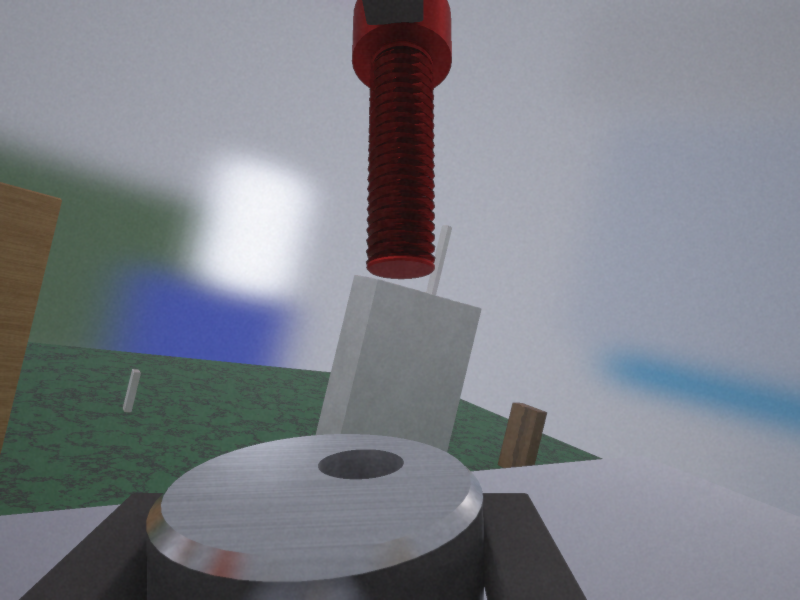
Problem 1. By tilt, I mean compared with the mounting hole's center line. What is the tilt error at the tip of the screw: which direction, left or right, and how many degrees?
Left, 2°

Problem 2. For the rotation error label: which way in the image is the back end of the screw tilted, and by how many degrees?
Right, 2°

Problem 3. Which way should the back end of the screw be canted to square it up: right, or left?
It should be canted left.

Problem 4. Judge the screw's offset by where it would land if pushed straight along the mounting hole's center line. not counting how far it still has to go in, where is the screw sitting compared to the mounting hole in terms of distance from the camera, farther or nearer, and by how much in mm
farther, 5.0 mm

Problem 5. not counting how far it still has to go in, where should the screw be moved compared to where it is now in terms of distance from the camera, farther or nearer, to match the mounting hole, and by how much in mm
nearer, 5.0 mm

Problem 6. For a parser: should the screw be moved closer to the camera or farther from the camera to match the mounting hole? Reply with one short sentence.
It should be moved closer to the camera.

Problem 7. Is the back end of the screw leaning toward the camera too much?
No

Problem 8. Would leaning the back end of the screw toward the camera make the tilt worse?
No

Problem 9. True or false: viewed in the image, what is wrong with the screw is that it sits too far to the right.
True

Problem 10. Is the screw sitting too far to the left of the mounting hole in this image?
No

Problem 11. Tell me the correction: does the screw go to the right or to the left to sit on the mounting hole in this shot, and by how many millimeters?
To the left, 6.7 millimeters
